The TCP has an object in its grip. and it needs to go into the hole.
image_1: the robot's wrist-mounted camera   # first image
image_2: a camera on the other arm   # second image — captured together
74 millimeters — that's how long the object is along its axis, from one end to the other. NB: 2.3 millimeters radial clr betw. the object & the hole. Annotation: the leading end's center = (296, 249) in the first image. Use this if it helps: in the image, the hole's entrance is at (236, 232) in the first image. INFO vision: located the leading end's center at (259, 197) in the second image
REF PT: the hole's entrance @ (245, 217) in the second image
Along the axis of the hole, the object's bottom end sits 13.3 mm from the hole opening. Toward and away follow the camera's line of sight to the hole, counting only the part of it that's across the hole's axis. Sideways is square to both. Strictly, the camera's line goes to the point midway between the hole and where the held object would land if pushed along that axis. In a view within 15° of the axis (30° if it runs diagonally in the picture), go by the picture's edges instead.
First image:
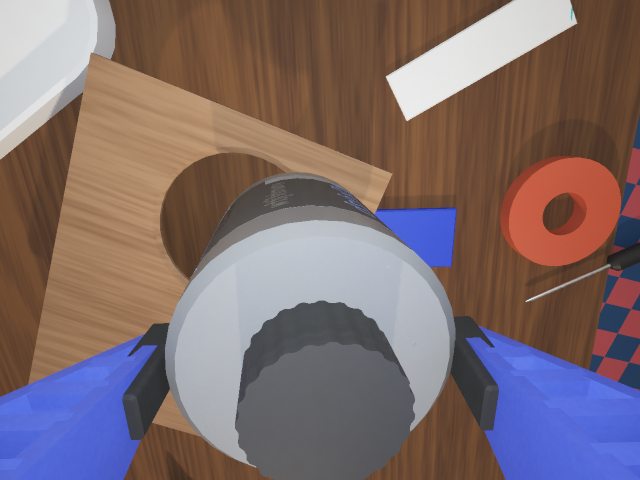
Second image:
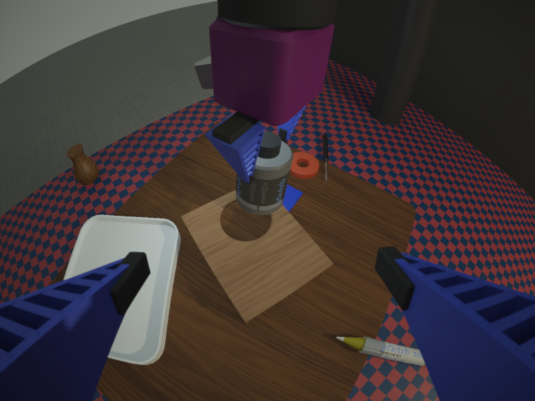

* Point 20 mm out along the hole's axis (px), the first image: (223, 250)
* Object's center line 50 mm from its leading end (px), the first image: (311, 329)
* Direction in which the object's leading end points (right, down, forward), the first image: [-0.12, -0.30, 0.94]
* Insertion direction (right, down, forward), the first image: [-0.02, -0.31, 0.95]
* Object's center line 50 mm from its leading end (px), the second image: (264, 161)
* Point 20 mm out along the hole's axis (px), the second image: (245, 206)
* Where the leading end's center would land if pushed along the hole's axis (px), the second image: (259, 205)
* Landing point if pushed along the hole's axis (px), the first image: (298, 237)
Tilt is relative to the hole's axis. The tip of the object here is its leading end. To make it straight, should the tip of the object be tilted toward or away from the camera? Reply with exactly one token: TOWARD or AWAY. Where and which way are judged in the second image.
AWAY
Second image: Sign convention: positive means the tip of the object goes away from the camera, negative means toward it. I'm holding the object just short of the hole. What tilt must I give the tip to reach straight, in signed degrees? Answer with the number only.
5
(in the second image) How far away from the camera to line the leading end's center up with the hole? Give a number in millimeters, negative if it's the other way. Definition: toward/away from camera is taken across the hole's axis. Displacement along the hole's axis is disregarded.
-16.5
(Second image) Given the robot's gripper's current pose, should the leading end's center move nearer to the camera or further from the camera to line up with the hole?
Nearer
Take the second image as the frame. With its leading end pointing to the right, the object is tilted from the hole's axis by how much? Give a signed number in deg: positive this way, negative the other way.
-3
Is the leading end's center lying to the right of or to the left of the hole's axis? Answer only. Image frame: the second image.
Right
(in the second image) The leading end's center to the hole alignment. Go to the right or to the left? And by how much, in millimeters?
Left, 14.5 mm
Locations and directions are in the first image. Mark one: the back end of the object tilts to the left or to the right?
right
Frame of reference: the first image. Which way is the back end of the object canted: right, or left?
It's canted right.
